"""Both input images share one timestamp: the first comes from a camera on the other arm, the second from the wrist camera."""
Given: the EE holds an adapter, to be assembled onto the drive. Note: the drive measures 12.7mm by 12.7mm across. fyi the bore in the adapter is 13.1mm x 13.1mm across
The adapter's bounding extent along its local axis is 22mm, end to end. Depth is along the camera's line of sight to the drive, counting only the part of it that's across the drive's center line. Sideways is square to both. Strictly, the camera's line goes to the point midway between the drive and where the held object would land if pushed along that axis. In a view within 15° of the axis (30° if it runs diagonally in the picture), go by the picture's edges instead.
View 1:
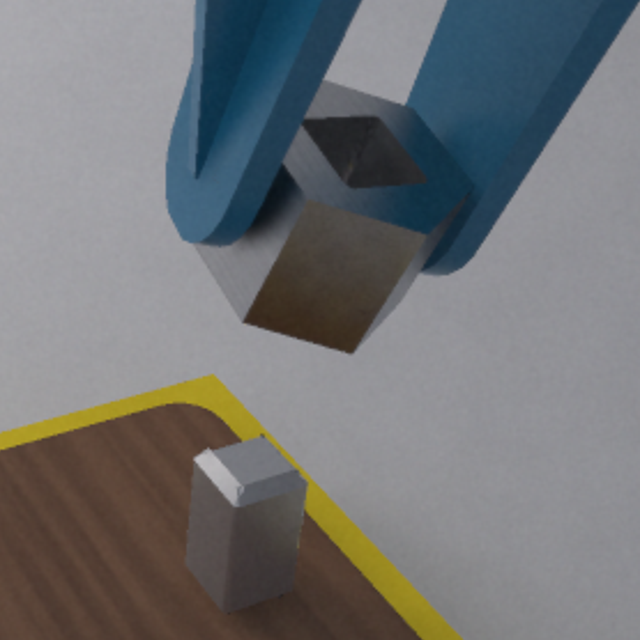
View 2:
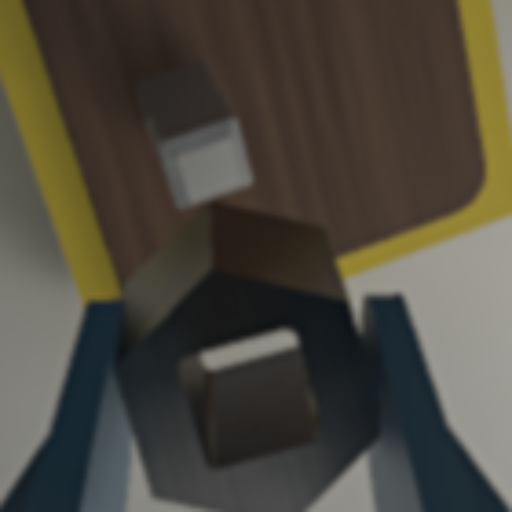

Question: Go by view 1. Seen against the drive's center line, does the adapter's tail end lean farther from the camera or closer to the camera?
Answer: Closer

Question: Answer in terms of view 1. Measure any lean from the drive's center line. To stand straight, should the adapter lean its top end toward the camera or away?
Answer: away
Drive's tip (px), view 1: (251, 460)

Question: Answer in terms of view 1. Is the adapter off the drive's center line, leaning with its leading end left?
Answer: Yes

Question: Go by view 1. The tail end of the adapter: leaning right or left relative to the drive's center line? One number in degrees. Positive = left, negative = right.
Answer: -17
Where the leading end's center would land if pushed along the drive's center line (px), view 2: (186, 181)
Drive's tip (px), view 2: (209, 170)
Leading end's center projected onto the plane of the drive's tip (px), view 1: (273, 452)

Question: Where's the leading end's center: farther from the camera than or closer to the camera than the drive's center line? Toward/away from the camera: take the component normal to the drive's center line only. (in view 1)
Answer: Farther

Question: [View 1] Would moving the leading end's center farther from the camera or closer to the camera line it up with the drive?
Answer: Closer
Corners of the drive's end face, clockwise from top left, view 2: (169, 154), (234, 131), (248, 186), (186, 209)
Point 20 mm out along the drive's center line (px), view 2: (245, 245)
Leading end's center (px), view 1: (295, 273)
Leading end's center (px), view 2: (241, 310)
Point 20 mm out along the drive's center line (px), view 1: (264, 349)
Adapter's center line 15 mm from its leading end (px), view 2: (247, 368)
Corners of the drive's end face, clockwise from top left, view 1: (203, 449), (263, 431), (301, 471), (239, 491)
